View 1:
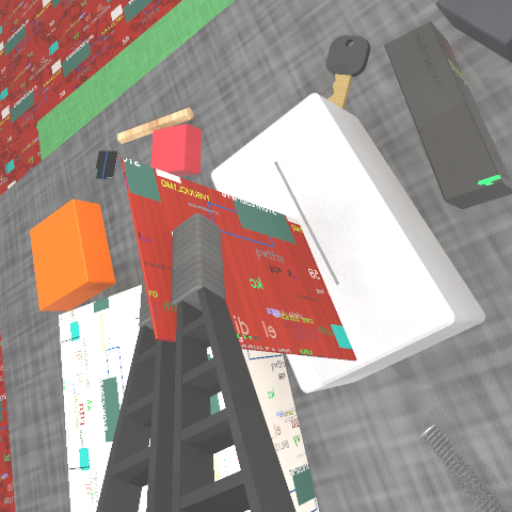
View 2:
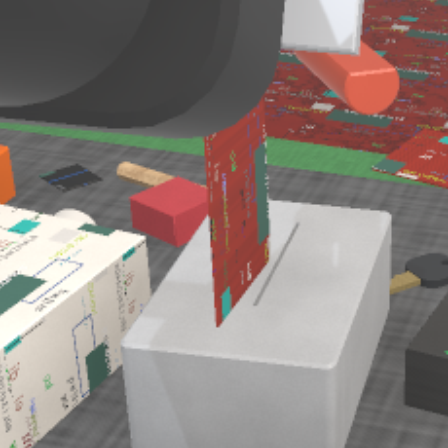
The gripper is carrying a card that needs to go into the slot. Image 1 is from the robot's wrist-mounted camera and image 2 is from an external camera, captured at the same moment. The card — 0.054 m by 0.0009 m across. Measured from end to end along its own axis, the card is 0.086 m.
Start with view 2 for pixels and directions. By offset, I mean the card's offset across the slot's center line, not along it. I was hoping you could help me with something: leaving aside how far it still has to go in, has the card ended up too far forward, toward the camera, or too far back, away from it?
forward
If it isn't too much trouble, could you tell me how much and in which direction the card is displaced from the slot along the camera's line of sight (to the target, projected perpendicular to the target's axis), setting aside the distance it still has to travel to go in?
23.8 mm toward the camera
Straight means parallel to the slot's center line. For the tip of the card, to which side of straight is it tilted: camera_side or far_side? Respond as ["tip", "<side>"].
["tip", "camera_side"]
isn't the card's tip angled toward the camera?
yes
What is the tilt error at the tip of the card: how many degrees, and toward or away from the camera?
9° toward the camera
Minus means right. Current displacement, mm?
10.1 mm
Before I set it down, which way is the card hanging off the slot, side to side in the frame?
Left
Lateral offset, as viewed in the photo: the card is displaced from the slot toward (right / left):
Left
